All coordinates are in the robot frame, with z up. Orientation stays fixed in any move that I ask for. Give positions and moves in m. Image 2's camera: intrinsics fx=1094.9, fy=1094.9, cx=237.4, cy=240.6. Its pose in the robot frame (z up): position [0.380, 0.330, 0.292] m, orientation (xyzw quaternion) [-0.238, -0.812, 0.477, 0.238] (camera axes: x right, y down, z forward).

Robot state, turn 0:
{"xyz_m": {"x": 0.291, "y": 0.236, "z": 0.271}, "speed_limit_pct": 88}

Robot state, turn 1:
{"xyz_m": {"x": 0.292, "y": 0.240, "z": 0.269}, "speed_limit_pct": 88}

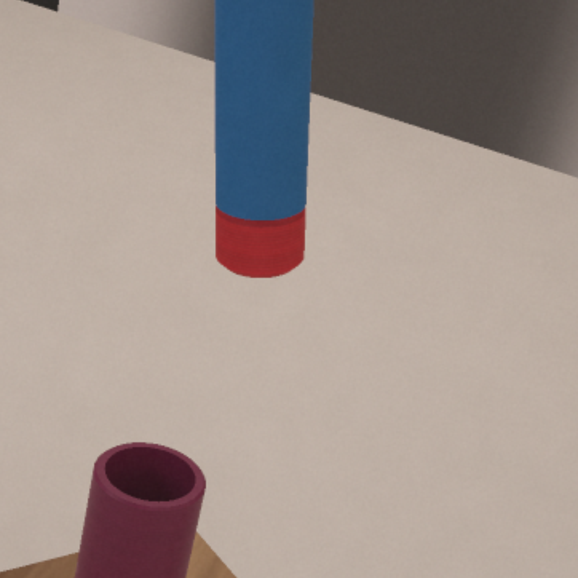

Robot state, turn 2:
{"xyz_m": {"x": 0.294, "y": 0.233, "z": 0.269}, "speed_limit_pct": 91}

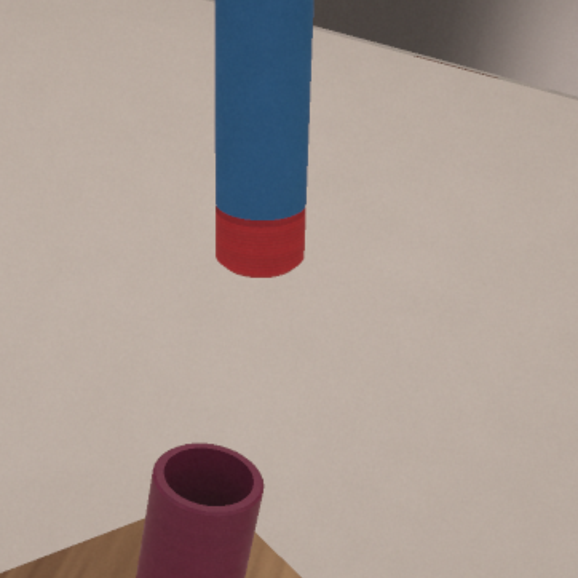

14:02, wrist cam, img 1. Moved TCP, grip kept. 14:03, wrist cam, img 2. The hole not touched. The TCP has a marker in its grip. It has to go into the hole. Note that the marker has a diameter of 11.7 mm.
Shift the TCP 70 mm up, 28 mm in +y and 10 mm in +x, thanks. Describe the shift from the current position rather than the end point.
{"x": 0.010, "y": 0.028, "z": 0.070}
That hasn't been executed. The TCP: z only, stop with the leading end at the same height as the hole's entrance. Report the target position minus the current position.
{"x": 0.000, "y": 0.000, "z": -0.037}
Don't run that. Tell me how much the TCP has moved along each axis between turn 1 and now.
{"x": 0.002, "y": -0.007, "z": 0.000}
